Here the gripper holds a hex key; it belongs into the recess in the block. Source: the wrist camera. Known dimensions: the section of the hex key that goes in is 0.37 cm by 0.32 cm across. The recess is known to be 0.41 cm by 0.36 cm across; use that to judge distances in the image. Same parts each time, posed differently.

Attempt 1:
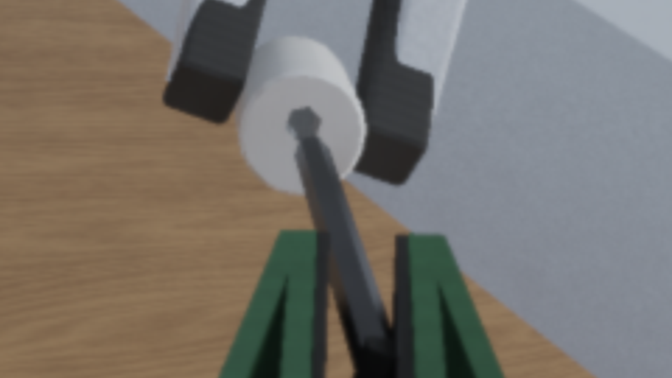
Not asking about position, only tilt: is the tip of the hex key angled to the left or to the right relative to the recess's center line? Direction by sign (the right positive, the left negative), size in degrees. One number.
0
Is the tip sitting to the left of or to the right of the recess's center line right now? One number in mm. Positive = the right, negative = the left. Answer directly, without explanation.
0
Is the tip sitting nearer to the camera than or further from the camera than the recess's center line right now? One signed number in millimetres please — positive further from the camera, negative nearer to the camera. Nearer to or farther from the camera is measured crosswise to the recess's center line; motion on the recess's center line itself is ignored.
0
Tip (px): [311, 151]
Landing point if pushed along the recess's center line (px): [303, 124]

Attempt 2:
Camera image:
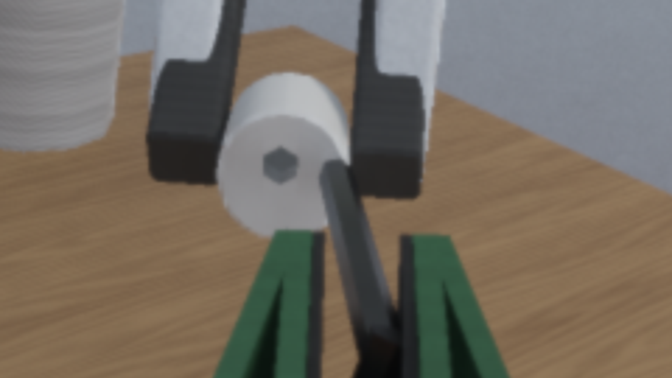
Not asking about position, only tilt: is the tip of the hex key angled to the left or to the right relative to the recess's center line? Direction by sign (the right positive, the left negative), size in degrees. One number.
-4
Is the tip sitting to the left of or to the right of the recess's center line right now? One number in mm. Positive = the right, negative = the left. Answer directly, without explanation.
6
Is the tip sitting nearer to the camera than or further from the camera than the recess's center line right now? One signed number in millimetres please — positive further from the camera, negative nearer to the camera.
0
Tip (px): [335, 174]
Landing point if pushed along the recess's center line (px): [335, 173]

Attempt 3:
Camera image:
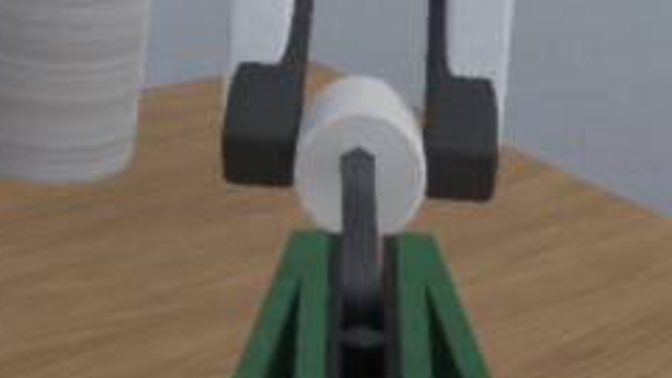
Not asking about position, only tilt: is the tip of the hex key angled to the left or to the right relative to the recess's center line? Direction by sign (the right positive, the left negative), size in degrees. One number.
0
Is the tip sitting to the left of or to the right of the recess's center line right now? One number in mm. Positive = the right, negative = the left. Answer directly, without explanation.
0
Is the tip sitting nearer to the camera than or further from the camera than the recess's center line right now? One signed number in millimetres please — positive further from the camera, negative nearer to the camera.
0
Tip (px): [357, 168]
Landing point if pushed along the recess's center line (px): [357, 165]

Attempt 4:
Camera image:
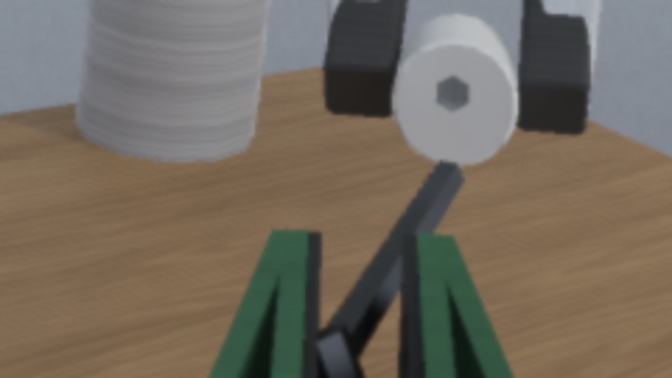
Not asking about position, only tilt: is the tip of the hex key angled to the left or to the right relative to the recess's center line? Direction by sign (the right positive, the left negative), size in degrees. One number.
8
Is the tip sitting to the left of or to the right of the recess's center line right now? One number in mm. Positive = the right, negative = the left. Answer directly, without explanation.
0
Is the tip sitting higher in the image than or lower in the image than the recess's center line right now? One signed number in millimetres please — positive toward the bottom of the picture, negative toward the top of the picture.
6
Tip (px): [447, 176]
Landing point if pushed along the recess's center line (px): [448, 150]

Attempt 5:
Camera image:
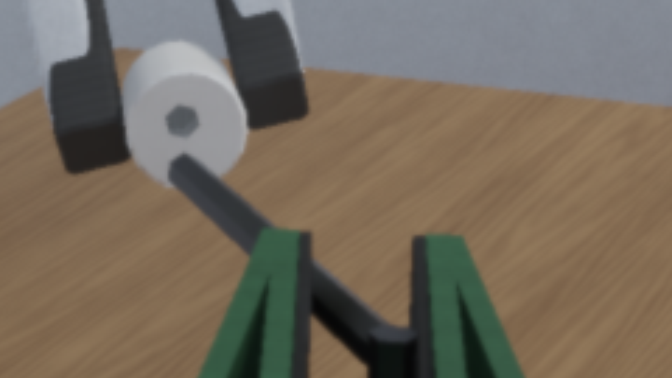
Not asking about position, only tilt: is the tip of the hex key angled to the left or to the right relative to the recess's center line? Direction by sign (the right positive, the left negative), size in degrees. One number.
-13
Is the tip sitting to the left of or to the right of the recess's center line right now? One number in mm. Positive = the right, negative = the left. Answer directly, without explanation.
-1
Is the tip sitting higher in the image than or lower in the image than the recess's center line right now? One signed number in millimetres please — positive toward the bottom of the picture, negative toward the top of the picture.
0
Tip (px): [183, 169]
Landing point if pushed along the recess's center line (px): [170, 121]

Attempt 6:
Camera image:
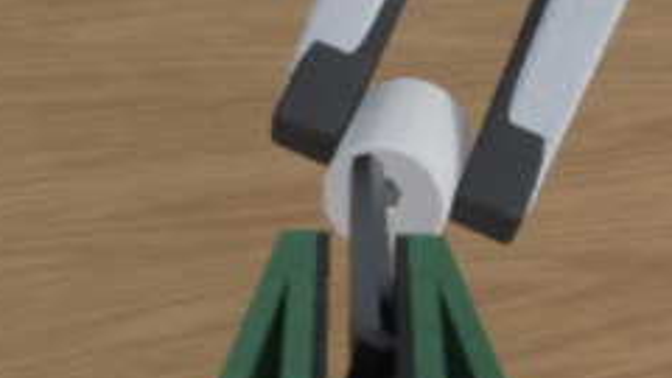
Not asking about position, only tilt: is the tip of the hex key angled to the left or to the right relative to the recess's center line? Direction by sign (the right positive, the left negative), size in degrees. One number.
-7
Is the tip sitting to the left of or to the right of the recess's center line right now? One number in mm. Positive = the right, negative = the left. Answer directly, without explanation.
-3
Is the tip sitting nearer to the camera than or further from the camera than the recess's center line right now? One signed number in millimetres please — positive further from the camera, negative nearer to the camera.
-6
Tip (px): [365, 168]
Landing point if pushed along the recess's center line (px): [378, 140]

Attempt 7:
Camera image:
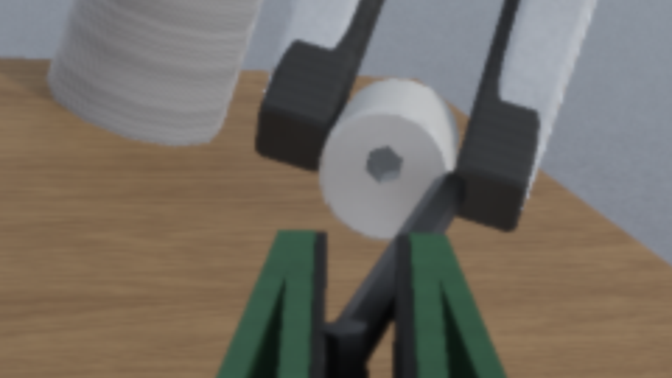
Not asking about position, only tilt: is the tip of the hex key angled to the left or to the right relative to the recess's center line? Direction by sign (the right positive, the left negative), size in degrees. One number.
5
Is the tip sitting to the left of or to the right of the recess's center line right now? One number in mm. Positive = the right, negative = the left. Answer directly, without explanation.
7
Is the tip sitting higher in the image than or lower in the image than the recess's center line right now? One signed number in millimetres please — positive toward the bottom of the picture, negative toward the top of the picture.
2
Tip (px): [450, 187]
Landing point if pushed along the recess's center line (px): [451, 187]

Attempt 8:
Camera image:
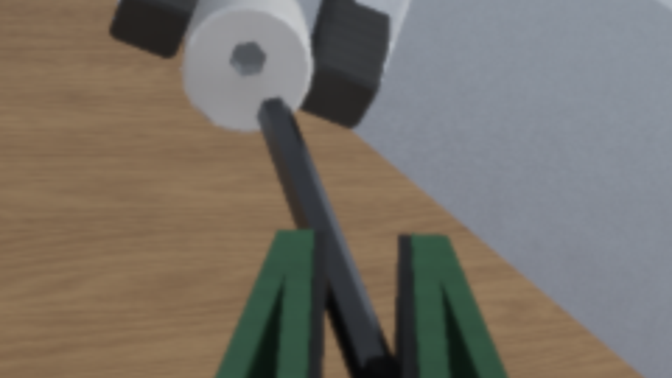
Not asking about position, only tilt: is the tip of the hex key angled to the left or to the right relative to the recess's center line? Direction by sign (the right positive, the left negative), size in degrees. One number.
-7
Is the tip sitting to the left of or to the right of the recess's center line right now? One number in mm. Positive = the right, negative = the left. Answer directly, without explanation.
2
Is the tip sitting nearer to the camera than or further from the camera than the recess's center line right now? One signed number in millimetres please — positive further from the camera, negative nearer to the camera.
4
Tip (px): [273, 111]
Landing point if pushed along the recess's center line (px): [272, 97]
